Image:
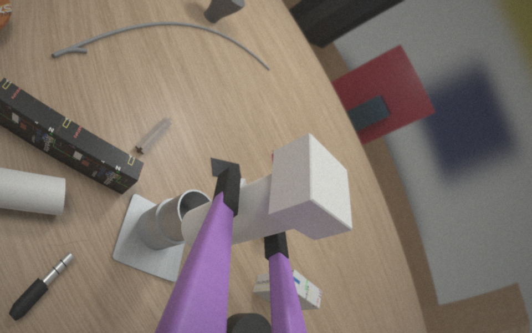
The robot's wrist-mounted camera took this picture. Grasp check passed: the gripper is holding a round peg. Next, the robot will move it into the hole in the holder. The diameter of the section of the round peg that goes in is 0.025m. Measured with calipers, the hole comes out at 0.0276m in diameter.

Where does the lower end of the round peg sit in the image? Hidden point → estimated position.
(200, 230)

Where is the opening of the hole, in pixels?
(197, 211)

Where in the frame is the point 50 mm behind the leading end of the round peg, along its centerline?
(265, 207)

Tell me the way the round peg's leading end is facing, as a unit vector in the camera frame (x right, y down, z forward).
[-0.73, 0.35, 0.59]

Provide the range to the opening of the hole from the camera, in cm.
17.6 cm

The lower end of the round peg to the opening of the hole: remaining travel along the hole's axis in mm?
14.5 mm

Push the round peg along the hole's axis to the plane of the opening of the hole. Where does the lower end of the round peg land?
(186, 234)

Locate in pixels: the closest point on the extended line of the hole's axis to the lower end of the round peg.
(211, 206)

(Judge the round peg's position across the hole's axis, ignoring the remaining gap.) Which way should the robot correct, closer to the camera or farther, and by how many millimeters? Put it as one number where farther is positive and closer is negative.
+14.6 mm

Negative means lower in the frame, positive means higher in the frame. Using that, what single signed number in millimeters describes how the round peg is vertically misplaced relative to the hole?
-10.7 mm

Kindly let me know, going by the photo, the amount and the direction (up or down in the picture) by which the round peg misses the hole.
Down, 10.7 mm

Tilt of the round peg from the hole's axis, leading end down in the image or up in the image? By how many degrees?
0.0 deg
